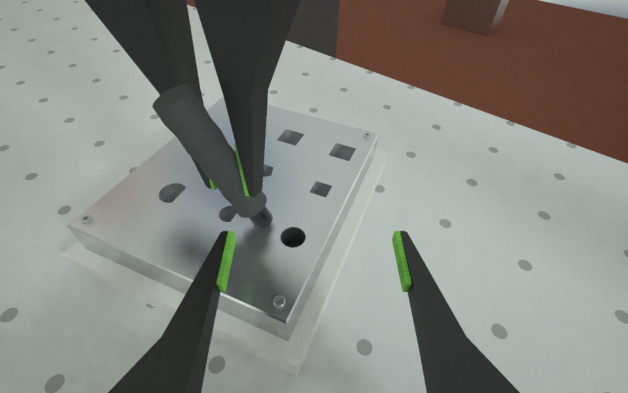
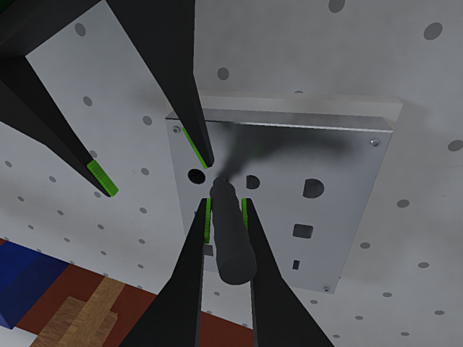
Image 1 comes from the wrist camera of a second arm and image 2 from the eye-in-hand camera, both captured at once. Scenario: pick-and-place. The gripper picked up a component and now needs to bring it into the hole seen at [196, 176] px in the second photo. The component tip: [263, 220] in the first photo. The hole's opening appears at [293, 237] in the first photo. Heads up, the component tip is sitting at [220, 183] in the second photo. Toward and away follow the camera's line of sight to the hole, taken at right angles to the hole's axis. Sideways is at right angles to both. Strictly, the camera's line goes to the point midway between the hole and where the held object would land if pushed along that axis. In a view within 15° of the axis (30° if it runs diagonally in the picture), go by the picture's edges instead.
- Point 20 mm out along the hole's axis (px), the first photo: [292, 203]
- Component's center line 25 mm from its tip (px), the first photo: [232, 179]
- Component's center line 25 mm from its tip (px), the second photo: [225, 209]
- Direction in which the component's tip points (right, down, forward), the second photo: [-0.11, -0.41, 0.91]
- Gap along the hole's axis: 1.9 mm
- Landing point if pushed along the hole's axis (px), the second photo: [221, 181]
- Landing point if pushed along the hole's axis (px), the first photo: [264, 223]

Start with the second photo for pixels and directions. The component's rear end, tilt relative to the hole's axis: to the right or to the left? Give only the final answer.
Right

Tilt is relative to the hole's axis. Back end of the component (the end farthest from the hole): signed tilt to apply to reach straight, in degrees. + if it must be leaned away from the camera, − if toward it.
16°

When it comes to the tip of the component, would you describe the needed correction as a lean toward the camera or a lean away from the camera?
Toward

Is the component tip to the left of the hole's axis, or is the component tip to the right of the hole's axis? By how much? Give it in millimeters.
12.9 mm right

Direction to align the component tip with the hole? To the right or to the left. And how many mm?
12.9 mm left

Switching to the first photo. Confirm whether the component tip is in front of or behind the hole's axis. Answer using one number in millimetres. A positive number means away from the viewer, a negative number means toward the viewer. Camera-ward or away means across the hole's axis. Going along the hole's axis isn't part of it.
8.2

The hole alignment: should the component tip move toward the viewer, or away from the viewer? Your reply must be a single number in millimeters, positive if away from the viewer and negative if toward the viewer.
-8.2
